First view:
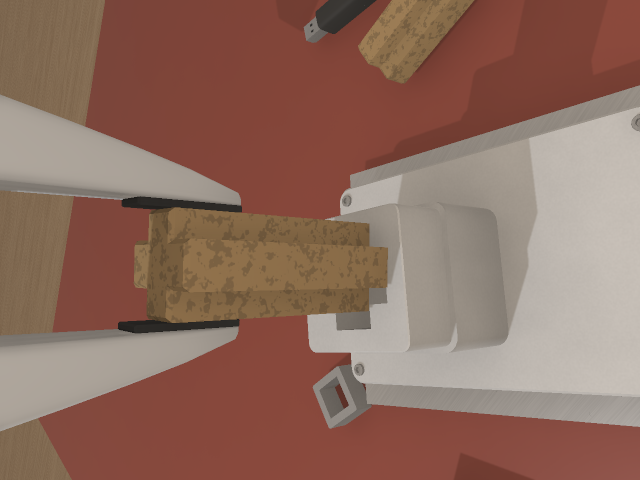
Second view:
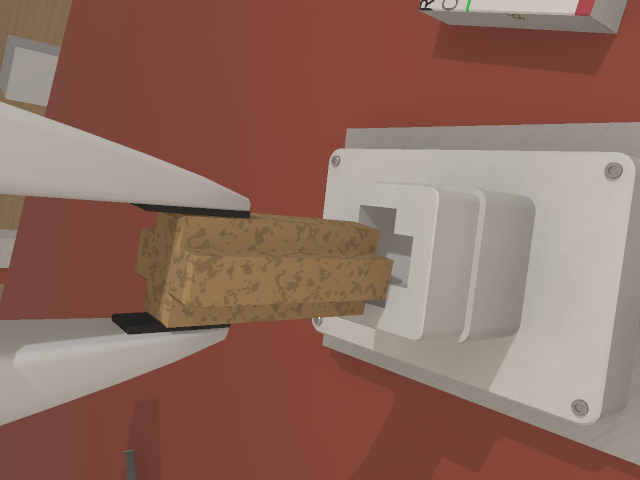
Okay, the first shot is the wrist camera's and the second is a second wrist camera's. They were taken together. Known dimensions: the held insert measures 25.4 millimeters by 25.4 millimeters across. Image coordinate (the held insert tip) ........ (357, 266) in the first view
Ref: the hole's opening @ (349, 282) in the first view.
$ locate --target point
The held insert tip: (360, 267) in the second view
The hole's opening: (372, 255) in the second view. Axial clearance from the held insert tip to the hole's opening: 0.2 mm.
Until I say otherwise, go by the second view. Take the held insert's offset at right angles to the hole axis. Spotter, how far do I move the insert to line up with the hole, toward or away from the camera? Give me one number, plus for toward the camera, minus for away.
+4 mm

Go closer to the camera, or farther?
Closer.

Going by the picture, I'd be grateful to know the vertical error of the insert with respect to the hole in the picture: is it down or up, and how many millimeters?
Down, 4 mm

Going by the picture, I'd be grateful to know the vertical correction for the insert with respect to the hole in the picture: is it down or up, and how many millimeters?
Up, 4 mm

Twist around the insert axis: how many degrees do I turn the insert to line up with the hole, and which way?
6.9°, counterclockwise

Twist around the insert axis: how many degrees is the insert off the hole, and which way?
6.9°, clockwise
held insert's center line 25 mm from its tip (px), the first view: (293, 266)
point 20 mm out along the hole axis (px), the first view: (299, 282)
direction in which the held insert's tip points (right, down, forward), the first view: [0.74, 0.04, 0.67]
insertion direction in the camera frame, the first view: [0.74, 0.04, 0.67]
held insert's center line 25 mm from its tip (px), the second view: (296, 266)
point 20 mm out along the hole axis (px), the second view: (321, 253)
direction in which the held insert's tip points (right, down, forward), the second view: [0.74, 0.04, 0.67]
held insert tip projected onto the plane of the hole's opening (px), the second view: (361, 267)
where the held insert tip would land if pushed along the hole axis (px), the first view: (358, 266)

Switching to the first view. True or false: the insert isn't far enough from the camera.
True

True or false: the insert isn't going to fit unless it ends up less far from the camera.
False

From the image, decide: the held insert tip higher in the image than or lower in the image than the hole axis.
higher

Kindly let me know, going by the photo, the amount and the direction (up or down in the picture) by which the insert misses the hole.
Up, 5 mm
